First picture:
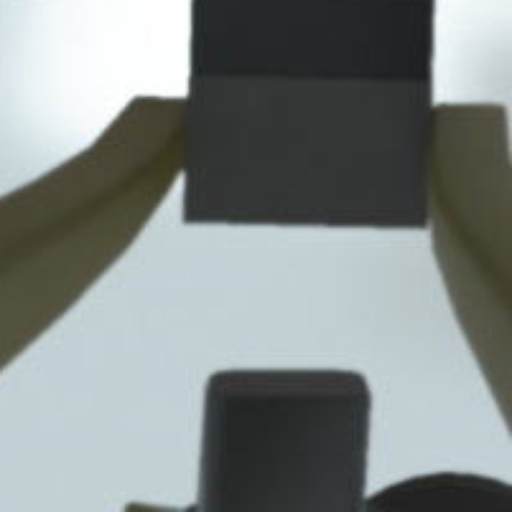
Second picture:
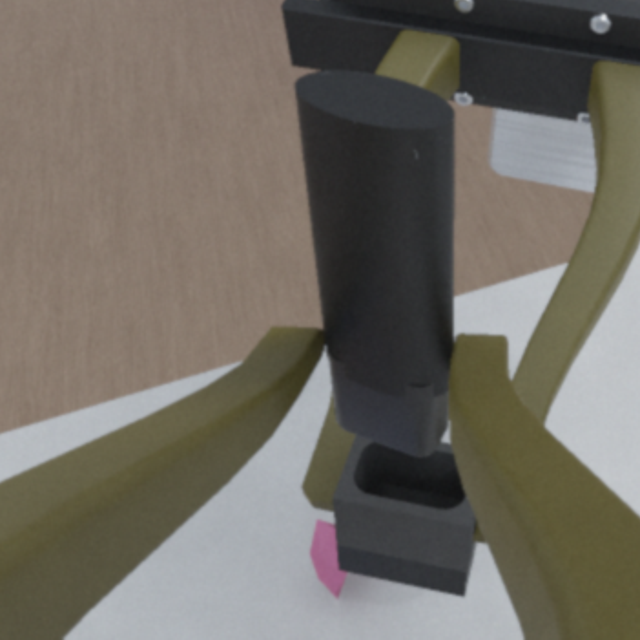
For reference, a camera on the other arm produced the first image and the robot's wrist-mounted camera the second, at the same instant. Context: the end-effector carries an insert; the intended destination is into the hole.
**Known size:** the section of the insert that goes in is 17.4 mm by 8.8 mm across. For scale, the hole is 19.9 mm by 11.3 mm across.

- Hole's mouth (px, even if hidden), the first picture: [313, 210]
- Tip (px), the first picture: [288, 381]
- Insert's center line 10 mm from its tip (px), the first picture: [282, 477]
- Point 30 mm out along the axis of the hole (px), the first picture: [304, 503]
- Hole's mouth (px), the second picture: [412, 473]
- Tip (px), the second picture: [392, 423]
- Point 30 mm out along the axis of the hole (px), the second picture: [414, 360]
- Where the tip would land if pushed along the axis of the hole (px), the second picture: [392, 491]
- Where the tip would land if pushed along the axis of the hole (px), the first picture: [294, 202]

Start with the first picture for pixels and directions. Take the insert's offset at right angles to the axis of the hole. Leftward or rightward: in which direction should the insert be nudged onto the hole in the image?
Rightward

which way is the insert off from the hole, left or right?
left

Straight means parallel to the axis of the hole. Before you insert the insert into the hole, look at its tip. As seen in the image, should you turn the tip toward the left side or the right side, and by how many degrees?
The left side, 2 degrees

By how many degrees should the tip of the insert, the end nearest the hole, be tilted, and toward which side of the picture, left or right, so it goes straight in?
2° to the left

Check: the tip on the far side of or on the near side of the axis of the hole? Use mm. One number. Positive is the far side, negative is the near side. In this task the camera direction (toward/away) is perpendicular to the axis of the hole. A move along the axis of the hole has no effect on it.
4.4

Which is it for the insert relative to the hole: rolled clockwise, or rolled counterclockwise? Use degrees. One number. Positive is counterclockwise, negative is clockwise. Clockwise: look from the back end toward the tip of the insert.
-11

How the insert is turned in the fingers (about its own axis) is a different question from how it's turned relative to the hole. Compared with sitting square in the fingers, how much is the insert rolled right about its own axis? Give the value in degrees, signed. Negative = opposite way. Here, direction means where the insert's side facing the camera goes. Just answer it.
21
